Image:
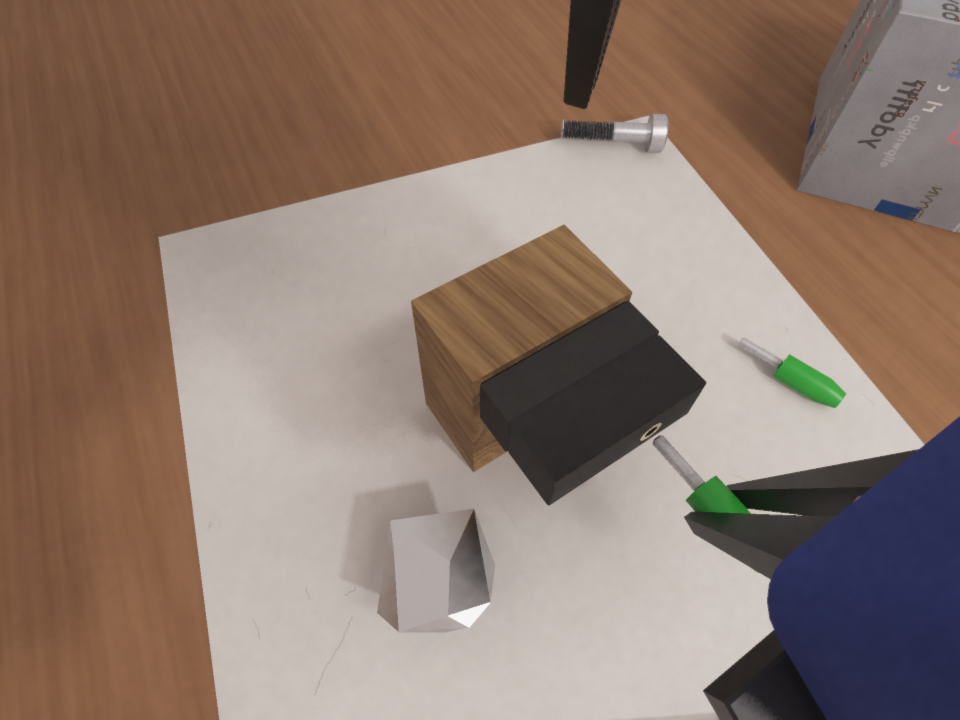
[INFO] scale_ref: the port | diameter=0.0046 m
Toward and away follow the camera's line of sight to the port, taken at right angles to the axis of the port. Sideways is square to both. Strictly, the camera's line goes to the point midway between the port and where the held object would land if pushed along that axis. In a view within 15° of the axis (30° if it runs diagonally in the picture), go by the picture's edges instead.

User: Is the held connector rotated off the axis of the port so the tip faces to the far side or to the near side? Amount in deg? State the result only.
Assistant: 0.0°
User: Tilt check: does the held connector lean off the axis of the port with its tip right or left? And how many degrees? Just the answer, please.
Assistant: 0.0°
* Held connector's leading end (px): [656, 438]
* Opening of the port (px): [651, 431]
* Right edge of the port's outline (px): [657, 426]
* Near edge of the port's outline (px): [649, 430]
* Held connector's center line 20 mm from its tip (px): [706, 494]
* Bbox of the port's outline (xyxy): [644, 426, 657, 436]
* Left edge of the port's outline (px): [644, 436]
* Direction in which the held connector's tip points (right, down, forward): [-0.55, -0.70, 0.45]
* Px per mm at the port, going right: 3.5
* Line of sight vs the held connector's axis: 79.2°
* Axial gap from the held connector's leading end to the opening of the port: 2.5 mm
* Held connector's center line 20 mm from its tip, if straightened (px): [706, 494]
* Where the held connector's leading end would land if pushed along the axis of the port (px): [650, 431]
